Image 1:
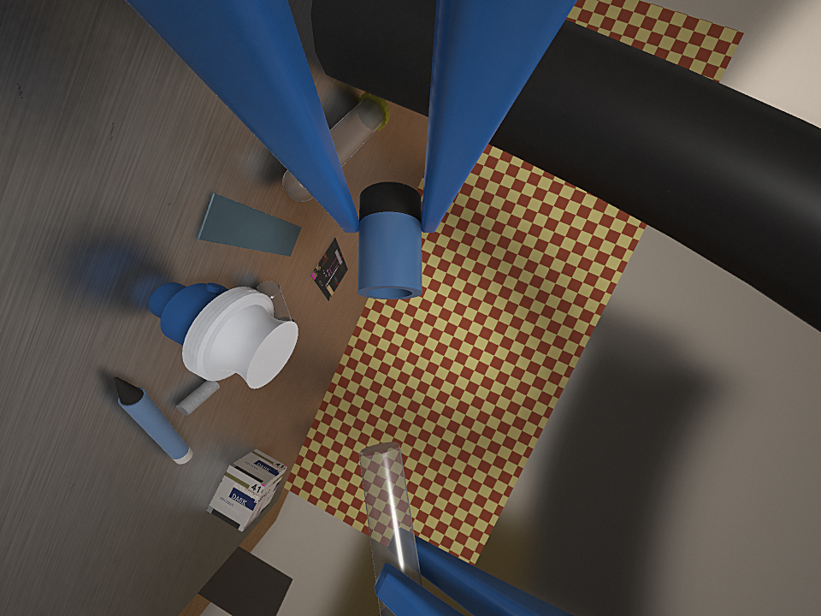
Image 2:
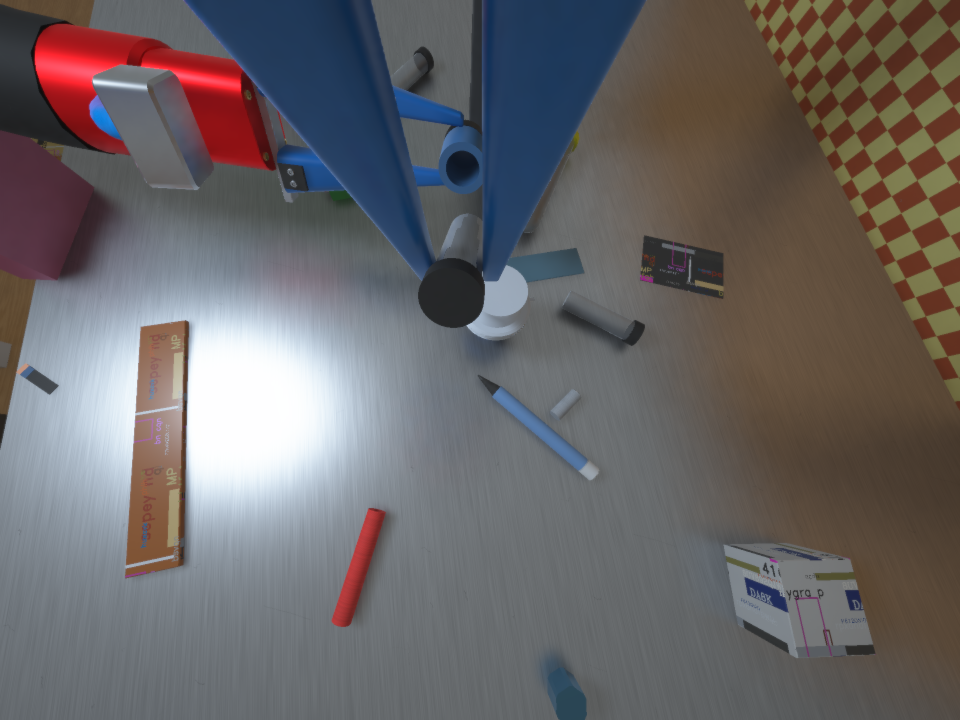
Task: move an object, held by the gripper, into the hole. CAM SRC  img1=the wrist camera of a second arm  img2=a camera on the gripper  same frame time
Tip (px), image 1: (379, 447)
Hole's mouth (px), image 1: (389, 293)
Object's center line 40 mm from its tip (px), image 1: (393, 547)
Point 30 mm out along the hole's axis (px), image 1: (389, 357)
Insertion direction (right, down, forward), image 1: [0.00, -0.99, 0.16]
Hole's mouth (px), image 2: (462, 169)
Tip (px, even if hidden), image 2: (468, 232)
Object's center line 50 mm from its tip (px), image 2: (458, 272)
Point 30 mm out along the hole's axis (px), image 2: (460, 188)
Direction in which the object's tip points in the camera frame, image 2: [0.05, -0.60, 0.80]
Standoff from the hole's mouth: 70.2 mm
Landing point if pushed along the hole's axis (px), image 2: (471, 178)
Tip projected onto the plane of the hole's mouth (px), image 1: (381, 296)
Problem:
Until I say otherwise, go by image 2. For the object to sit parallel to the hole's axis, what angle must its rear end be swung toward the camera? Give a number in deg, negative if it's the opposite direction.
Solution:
-10
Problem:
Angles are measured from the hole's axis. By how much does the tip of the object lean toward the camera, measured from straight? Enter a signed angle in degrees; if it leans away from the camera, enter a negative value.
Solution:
-10°
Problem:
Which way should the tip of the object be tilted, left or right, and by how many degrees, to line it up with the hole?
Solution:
Left, 4 degrees
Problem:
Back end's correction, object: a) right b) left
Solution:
a
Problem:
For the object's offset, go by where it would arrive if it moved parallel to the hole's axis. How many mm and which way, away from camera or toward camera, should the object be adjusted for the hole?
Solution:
4.8 mm toward the camera.
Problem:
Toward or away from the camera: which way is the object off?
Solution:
Away from the camera
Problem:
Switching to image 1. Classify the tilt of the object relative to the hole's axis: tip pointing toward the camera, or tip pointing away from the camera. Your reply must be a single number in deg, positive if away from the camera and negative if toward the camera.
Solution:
5
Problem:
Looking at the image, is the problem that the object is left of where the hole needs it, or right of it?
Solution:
It's left of it.
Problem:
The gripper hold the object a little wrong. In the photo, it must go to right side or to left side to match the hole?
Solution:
Right side
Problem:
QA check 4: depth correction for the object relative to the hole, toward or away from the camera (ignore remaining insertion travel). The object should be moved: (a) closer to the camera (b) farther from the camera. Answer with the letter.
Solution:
a
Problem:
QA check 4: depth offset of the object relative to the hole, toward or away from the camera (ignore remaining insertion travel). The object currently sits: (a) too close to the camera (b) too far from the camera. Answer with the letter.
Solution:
b
